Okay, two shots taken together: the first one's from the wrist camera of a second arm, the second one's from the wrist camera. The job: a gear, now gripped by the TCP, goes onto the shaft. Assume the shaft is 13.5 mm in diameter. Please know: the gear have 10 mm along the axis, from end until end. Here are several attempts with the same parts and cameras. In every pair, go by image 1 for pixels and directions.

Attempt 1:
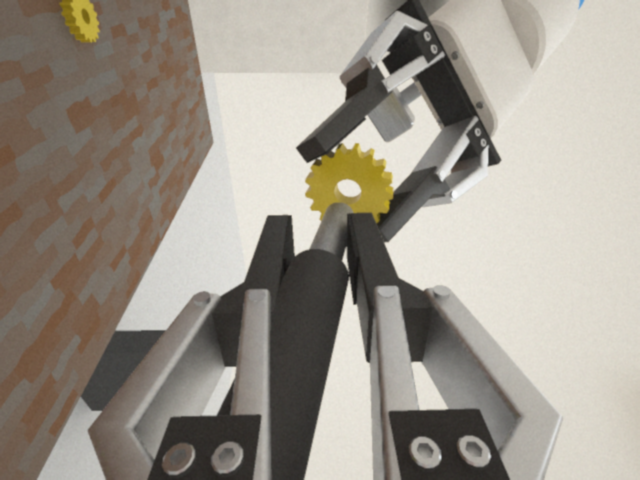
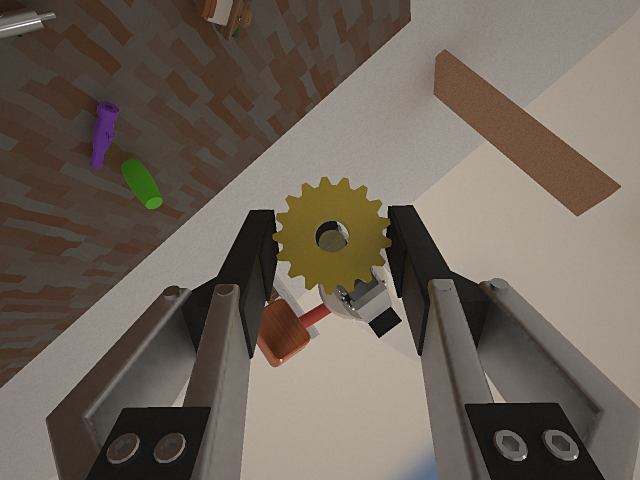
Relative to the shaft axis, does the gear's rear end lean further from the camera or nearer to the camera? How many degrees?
0°
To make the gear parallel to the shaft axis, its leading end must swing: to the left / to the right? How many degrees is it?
0°
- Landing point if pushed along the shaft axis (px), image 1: [339, 215]

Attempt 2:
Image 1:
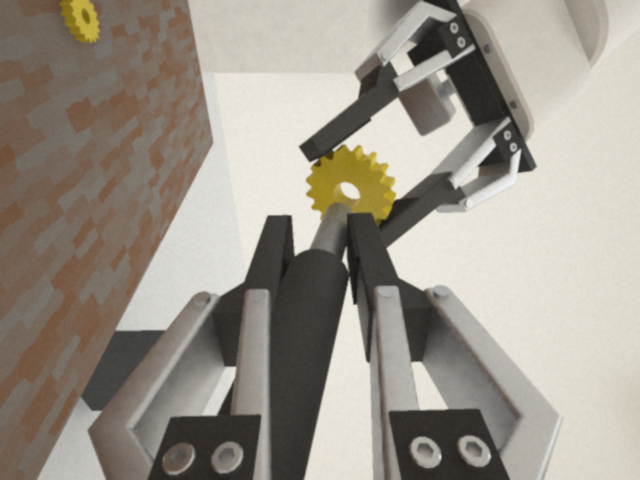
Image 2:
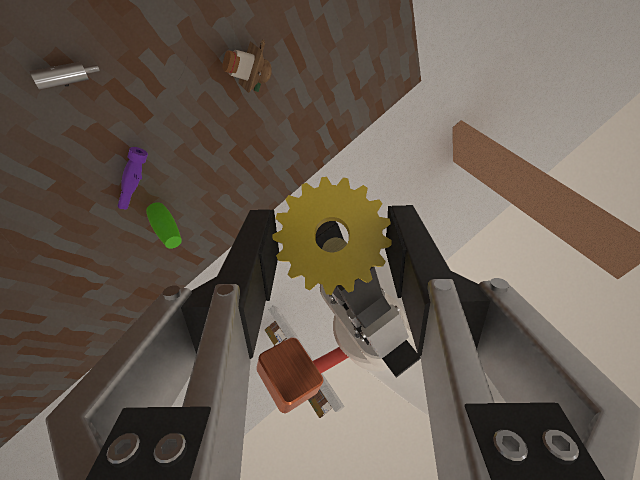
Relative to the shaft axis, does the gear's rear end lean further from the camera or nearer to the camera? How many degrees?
Nearer, 6°
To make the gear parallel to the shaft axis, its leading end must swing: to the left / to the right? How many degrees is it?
Right, 10°
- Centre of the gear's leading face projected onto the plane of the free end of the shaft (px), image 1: [339, 215]

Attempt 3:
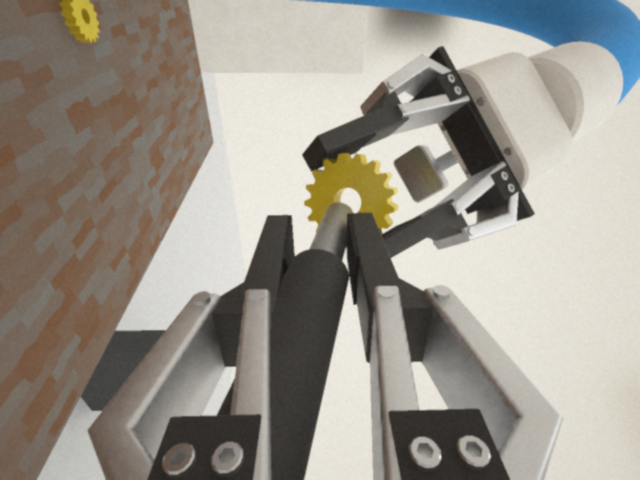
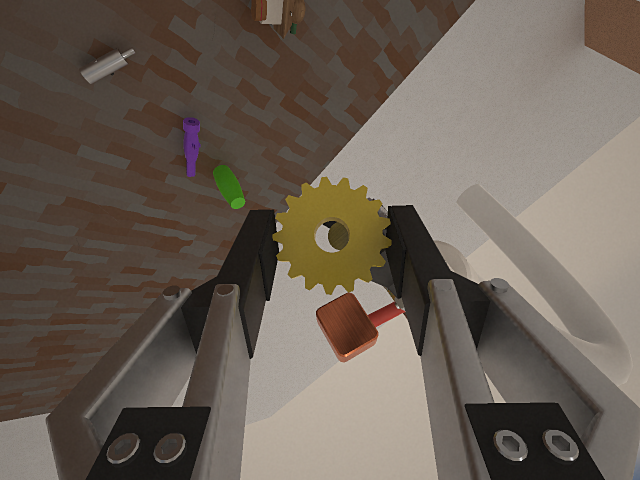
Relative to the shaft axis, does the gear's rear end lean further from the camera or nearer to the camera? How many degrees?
Further, 14°
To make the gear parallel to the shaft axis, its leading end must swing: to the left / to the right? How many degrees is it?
Right, 15°
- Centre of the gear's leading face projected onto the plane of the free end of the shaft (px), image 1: [343, 214]

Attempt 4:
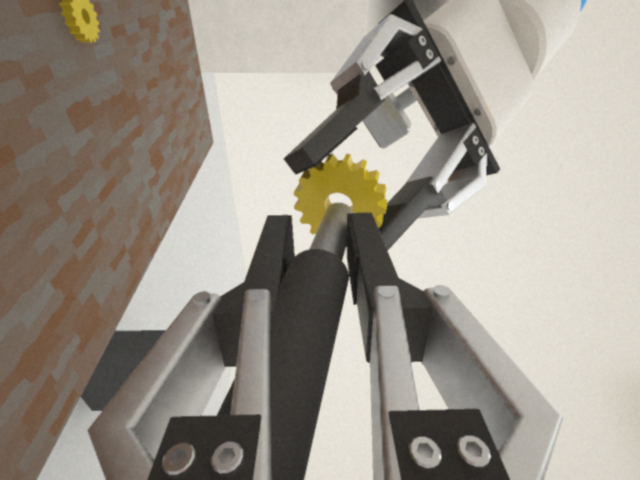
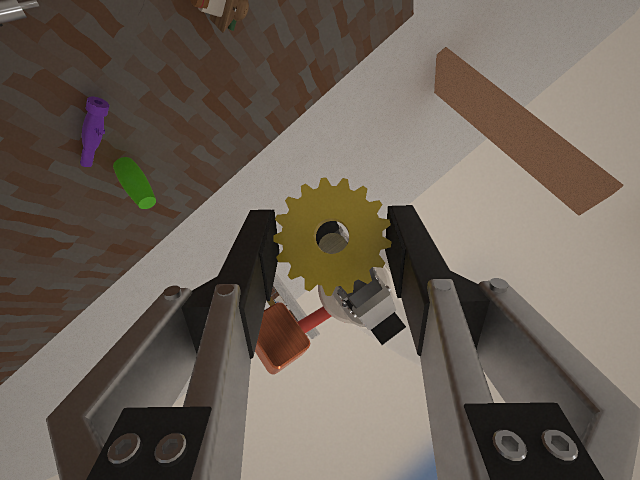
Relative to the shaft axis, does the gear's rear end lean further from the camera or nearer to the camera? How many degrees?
Nearer, 3°
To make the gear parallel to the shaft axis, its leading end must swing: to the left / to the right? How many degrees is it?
0°
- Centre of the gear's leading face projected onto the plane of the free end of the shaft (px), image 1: [333, 218]
